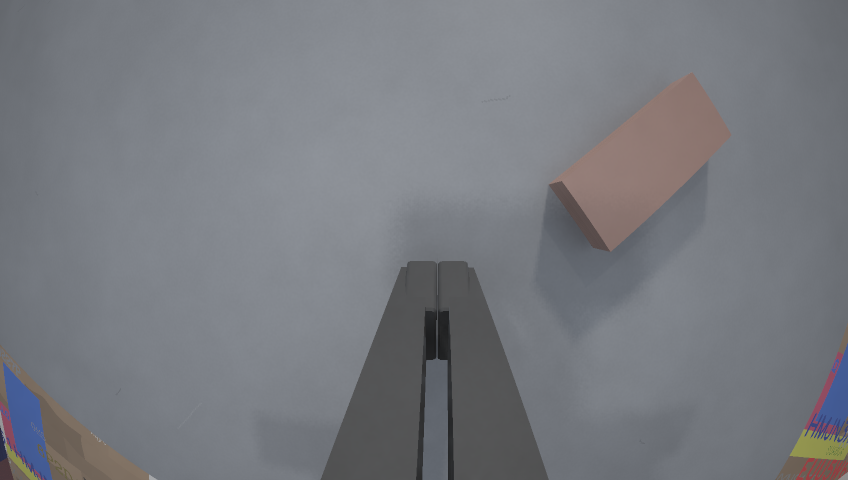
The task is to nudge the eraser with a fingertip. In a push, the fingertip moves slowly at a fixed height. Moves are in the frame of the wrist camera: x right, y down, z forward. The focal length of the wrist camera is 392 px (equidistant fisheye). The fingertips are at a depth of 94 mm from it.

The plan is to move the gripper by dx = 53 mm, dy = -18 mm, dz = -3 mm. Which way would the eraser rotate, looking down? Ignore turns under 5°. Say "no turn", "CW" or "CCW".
CCW
